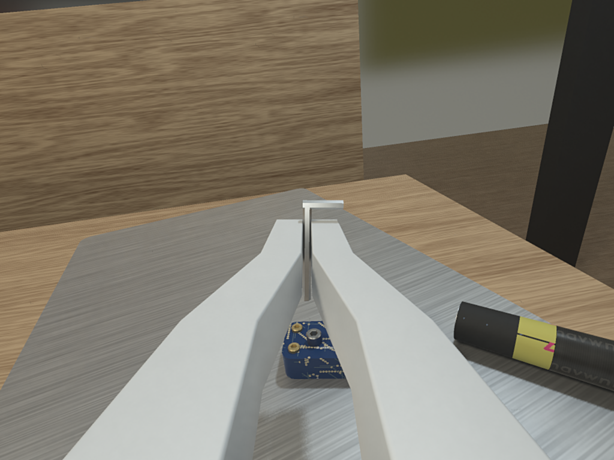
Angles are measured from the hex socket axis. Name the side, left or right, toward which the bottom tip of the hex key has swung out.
left
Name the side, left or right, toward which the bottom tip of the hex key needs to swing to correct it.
right
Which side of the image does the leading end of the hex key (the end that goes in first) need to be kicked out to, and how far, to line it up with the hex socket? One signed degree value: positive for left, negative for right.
-7°
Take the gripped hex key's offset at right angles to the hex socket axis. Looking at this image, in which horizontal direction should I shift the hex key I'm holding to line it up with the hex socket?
To the right.
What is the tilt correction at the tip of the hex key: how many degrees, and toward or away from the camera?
12° away from the camera
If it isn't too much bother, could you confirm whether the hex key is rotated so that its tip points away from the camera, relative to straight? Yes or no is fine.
No
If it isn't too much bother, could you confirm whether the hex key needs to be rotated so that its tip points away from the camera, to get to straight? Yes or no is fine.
Yes
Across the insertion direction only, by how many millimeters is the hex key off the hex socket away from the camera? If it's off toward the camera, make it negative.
-9 mm
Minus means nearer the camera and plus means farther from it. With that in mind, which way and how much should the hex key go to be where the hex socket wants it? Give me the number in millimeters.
+9 mm
